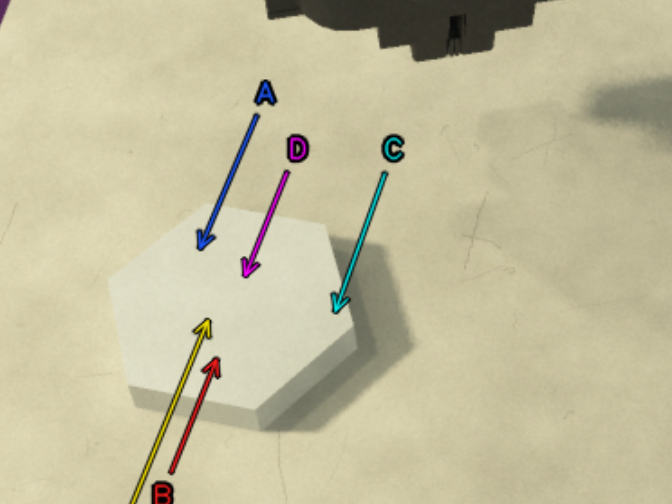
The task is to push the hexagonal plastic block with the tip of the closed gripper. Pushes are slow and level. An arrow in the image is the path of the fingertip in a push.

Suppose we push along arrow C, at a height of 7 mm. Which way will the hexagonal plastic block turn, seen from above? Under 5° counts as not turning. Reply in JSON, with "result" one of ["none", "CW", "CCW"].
{"result": "CW"}
